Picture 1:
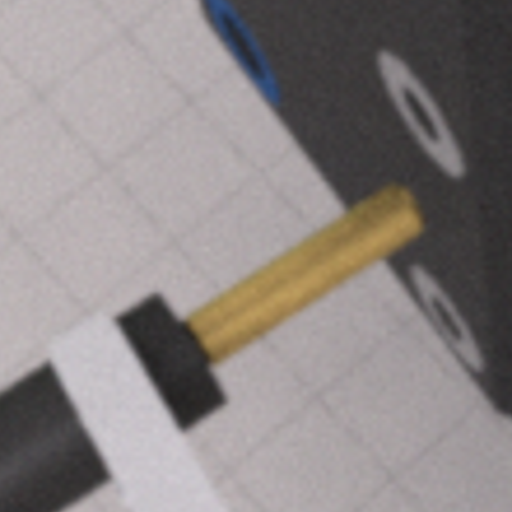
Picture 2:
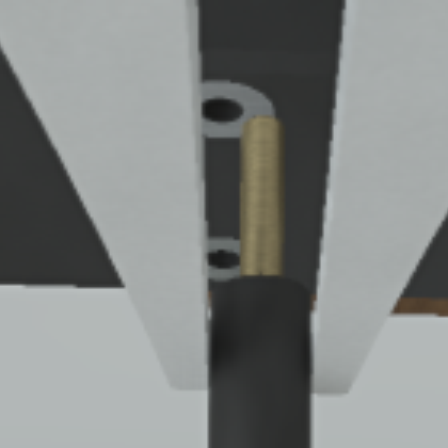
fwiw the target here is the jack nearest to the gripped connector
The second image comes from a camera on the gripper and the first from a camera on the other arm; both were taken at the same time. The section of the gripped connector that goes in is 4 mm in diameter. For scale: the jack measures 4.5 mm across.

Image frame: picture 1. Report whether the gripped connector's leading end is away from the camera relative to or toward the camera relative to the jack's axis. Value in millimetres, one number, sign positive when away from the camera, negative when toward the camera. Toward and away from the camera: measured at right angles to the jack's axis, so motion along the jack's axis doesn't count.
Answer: 2.4
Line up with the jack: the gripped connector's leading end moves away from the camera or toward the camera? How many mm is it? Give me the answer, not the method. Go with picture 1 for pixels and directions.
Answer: Toward, 2.4 mm
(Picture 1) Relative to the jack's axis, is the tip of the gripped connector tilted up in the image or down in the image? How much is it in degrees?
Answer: 0°
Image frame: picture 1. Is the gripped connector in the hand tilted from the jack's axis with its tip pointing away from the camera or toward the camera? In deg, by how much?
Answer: Toward, 1°
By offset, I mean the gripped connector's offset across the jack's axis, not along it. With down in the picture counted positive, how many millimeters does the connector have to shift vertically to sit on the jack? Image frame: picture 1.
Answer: -4.9 mm
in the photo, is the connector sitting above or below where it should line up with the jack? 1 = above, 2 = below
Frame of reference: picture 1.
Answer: 2
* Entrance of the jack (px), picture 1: (421, 114)
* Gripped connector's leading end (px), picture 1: (412, 203)
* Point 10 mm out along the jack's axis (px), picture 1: (299, 192)
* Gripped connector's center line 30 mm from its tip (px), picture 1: (38, 446)
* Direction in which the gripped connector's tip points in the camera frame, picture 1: [0.82, -0.52, 0.23]
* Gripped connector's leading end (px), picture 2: (263, 122)
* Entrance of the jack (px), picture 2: (220, 110)
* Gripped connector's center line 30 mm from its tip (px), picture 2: (259, 421)
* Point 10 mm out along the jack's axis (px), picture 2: (216, 202)
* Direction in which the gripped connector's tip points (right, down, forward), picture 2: [0.00, -0.93, 0.38]
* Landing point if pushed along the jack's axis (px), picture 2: (264, 91)
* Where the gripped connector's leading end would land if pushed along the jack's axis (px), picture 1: (453, 177)
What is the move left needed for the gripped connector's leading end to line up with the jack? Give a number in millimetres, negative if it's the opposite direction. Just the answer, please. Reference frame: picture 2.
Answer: 4.0
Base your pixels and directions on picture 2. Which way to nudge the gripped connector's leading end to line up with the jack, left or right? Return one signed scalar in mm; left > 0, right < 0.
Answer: 4.0
